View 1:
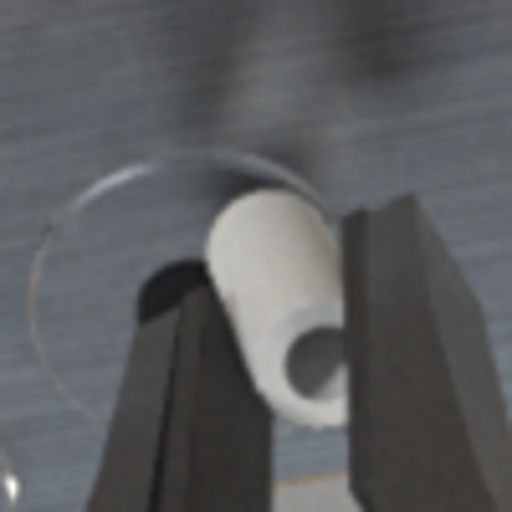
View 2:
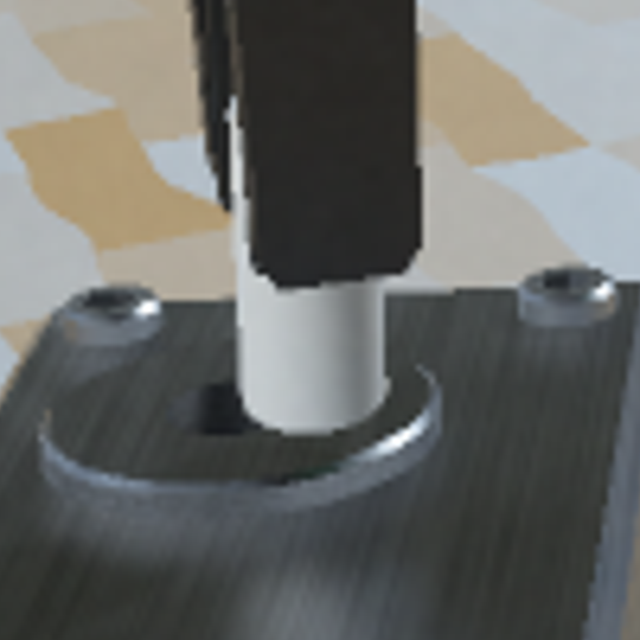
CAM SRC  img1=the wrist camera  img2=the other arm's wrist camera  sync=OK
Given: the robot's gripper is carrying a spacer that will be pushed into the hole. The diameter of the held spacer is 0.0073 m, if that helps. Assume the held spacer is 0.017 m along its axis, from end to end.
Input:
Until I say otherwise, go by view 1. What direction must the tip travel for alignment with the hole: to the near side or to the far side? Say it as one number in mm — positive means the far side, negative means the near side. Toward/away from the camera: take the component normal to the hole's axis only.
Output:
+6.2

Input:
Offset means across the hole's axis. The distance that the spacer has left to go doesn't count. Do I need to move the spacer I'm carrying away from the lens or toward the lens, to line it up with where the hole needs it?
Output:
I need to move it away from the lens.

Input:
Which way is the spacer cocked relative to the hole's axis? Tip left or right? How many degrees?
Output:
left, 10.1 degrees

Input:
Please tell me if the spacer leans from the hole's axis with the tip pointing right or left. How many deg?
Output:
left, 10.1 degrees

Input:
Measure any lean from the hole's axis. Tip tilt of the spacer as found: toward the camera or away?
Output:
As found, the tip is tilted 7.0° away from the camera.

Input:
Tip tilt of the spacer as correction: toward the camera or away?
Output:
As correction, the tip should be tilted 7.0° toward the camera.
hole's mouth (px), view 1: (196, 312)
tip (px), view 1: (268, 248)
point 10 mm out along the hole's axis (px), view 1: (189, 397)
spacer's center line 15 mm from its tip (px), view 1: (317, 349)
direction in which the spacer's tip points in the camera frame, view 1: [-0.19, -0.28, 0.94]
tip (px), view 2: (314, 392)
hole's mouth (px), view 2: (240, 405)
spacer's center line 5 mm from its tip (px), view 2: (310, 308)
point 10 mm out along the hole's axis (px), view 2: (225, 226)
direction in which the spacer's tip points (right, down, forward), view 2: [-0.01, 0.92, 0.39]
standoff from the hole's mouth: 2.8 mm
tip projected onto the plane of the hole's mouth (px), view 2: (318, 443)
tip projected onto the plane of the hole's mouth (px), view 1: (269, 227)
